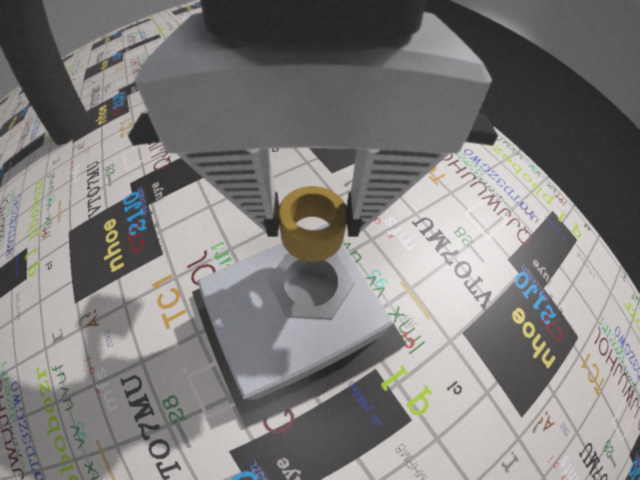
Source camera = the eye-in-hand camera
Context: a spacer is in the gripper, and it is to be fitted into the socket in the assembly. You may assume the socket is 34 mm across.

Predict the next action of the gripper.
Move the spacer 0.6 mm to the left and 11.5 mm nearer to the camera. Then guide it straight in.
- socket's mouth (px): (310,280)
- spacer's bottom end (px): (312,233)
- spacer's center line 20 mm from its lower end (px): (313,210)
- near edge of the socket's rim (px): (310,306)
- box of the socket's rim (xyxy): [283, 256, 338, 306]
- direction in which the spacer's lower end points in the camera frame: [-0.02, 0.53, 0.85]
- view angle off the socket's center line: 23°
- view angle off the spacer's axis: 33°
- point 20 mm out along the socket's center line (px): (311,266)
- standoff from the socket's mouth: 36.6 mm
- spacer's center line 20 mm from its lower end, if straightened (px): (312,211)
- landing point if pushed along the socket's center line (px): (312,264)
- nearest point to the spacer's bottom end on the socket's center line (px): (311,252)
